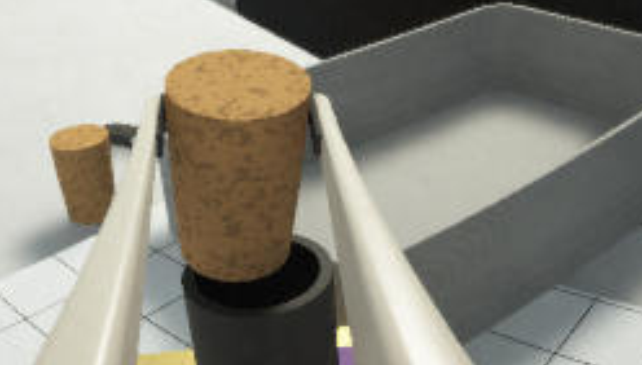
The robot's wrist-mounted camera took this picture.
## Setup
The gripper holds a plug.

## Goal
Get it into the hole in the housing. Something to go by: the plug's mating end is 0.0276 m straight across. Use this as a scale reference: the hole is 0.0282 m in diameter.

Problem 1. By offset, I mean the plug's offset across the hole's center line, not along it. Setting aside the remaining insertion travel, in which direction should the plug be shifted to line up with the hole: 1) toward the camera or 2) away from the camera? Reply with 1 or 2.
1
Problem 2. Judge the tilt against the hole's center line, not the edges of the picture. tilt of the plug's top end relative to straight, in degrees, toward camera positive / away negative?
+8°
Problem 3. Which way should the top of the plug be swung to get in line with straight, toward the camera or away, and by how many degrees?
Away from the camera, 8°
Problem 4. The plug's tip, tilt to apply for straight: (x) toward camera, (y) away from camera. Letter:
x
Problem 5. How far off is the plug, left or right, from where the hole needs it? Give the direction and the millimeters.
4.1 mm left
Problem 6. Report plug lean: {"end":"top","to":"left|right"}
{"end":"top","to":"right"}
